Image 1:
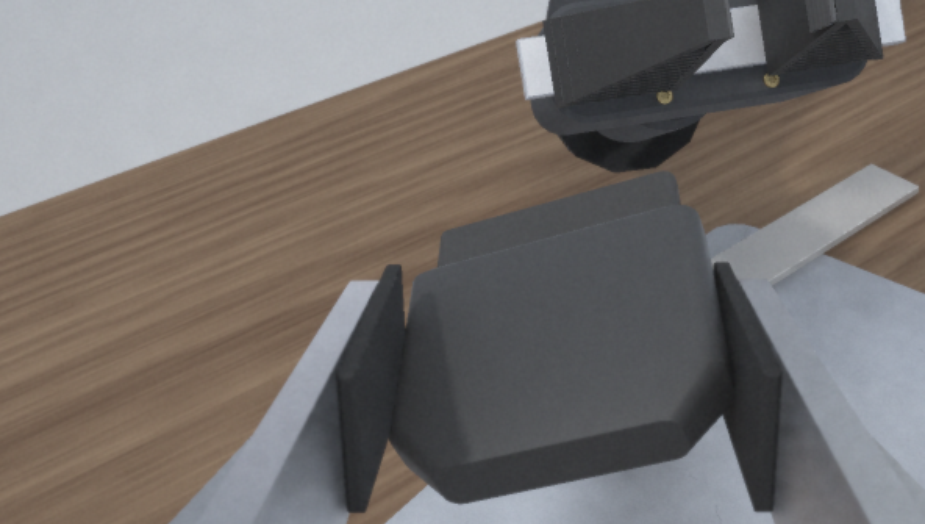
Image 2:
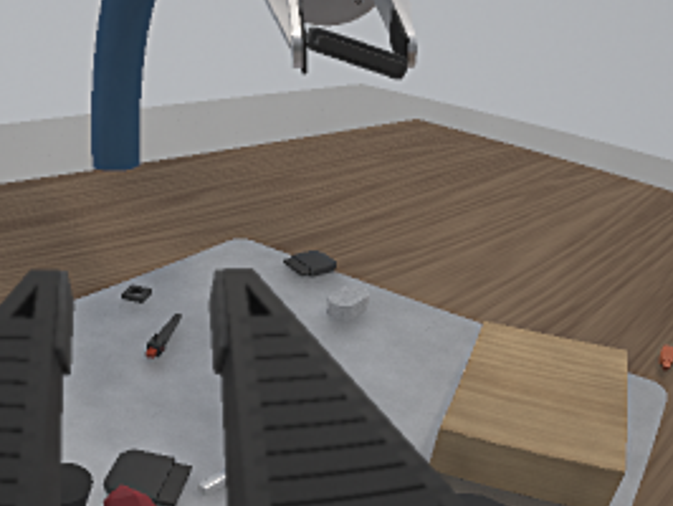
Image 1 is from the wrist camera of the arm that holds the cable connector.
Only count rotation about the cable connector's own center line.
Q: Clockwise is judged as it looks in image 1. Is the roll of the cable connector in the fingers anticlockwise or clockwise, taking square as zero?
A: anticlockwise

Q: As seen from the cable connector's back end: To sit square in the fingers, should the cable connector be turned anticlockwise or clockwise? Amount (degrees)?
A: clockwise, 18.7°

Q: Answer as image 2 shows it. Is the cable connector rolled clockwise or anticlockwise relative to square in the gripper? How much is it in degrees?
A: clockwise, 18.7°

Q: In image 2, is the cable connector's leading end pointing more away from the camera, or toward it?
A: toward

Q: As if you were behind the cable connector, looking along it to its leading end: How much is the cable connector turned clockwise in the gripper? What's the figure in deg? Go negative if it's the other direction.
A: -18.7
